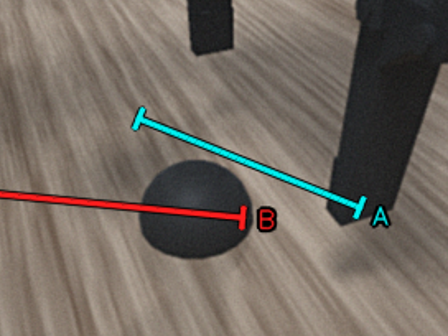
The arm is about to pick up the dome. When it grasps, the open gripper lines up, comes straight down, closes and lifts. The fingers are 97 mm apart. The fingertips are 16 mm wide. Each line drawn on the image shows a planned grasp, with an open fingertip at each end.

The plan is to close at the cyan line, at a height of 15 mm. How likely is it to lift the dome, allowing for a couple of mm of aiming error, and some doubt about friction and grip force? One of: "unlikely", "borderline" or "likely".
unlikely
